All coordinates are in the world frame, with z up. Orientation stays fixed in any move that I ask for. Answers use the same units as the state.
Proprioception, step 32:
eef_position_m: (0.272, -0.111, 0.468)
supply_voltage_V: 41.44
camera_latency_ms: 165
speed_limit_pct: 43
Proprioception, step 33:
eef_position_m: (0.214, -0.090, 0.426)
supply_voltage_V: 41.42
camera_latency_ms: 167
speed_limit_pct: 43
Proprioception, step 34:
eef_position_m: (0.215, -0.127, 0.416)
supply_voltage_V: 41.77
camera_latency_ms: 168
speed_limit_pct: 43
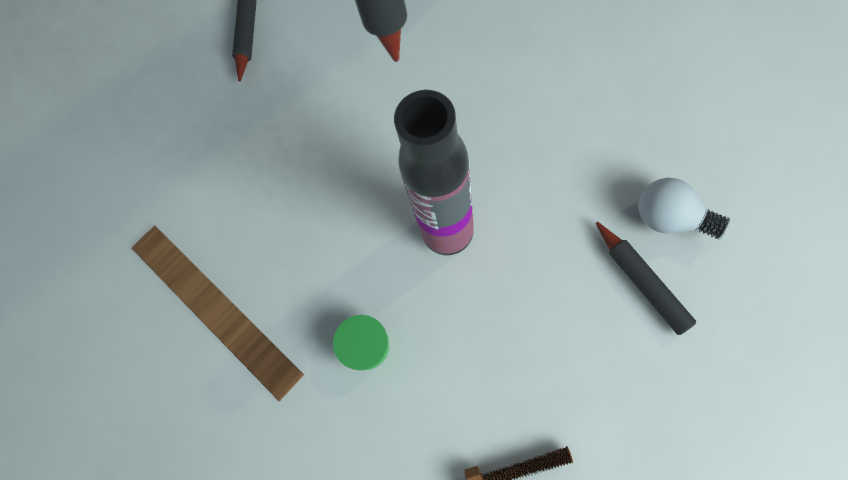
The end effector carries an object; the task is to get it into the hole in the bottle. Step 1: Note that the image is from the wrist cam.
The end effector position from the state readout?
(0.215, -0.127, 0.416)
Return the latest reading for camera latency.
168 ms
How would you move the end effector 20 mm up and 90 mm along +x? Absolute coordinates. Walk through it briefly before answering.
Now at (0.215, -0.127, 0.416)
Move by (0.090, 0.000, 0.020)
x: 0.215 + 0.090 = 0.305
y: -0.127 + 0.000 = -0.127
z: 0.416 + 0.020 = 0.436
Answer: (0.305, -0.127, 0.436)
